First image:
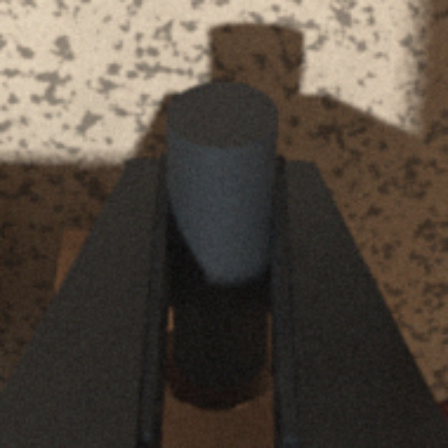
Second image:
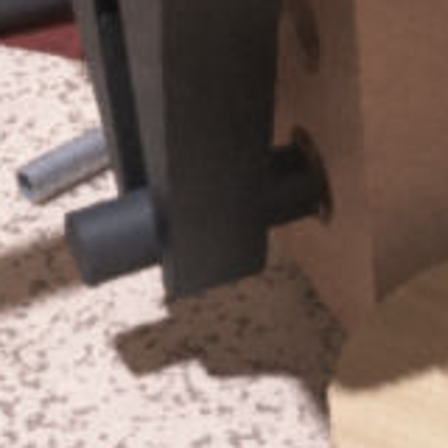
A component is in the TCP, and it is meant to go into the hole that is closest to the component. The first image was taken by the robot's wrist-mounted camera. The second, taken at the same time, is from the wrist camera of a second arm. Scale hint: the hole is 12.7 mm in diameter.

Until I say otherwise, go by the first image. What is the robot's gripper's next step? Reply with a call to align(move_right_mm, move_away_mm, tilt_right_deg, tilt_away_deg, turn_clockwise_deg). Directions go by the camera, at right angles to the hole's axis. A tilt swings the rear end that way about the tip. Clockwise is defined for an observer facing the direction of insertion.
align(-0.3, -0.4, 0, 0, 0)
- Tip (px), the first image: [220, 352]
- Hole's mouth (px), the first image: [217, 360]
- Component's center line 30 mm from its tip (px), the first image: [221, 152]
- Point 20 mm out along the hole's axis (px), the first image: [218, 236]
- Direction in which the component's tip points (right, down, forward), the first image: [-0.01, 0.77, 0.64]
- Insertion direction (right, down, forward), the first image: [-0.02, 0.77, 0.64]
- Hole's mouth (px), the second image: [311, 175]
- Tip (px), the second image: [303, 178]
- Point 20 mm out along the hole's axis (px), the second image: [183, 215]
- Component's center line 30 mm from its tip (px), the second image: [110, 239]
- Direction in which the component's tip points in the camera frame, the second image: [0.92, -0.30, 0.26]
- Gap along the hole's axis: 1.1 mm
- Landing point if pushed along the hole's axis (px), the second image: [310, 176]
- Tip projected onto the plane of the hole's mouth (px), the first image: [220, 358]
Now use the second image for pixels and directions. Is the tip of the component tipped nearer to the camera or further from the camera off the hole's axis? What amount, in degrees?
0°
